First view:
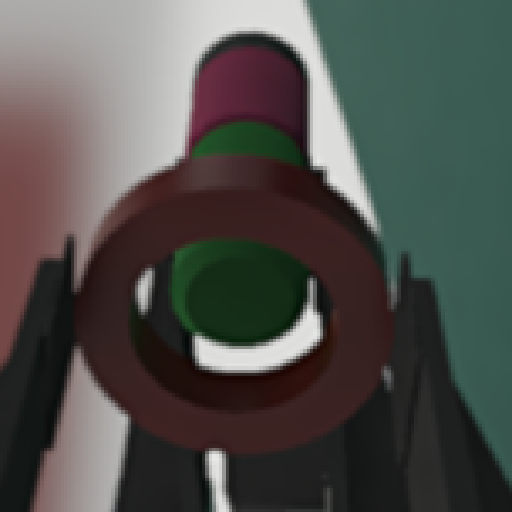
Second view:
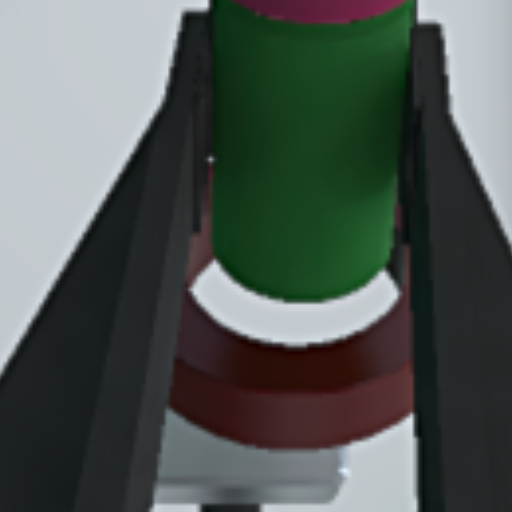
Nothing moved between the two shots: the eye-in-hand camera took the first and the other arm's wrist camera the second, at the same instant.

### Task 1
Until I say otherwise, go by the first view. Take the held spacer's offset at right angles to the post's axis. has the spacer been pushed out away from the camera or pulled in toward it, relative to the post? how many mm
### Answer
pulled in toward the camera, 7.3 mm
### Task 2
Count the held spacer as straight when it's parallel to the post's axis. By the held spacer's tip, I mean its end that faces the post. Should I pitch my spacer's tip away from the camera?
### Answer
No.
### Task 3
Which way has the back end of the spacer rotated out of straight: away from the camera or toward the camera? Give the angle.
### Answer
Toward the camera, 2°
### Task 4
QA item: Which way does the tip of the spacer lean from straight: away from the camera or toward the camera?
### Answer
The tip leans 2° away from the camera.
